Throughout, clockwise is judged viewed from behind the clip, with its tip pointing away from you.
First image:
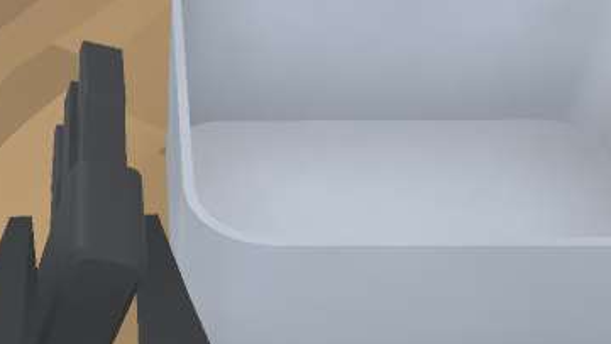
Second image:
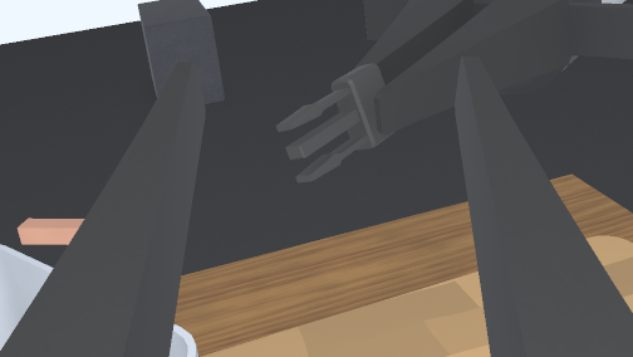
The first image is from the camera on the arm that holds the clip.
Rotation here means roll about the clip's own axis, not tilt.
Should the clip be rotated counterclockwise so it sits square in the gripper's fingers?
Yes
